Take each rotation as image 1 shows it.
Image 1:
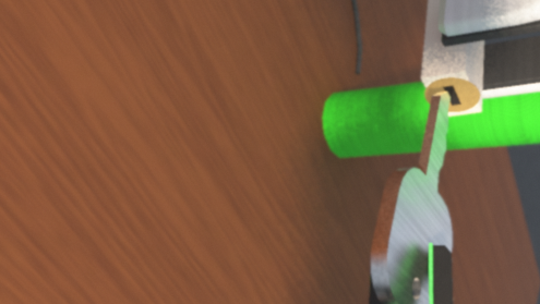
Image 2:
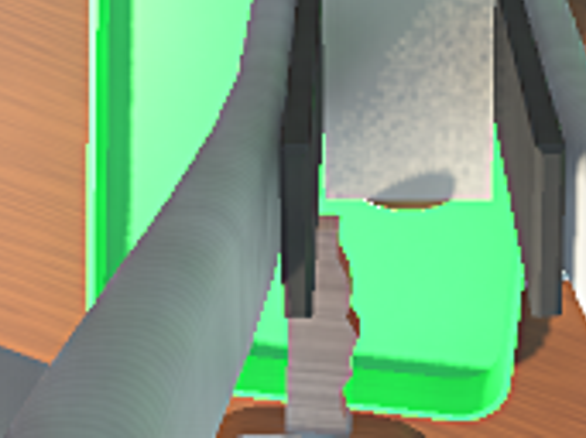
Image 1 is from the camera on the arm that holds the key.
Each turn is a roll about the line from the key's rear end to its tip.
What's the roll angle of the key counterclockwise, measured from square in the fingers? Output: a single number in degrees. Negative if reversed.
22
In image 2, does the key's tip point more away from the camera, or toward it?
Toward
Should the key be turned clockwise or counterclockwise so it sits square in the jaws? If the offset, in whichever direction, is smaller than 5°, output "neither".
Clockwise
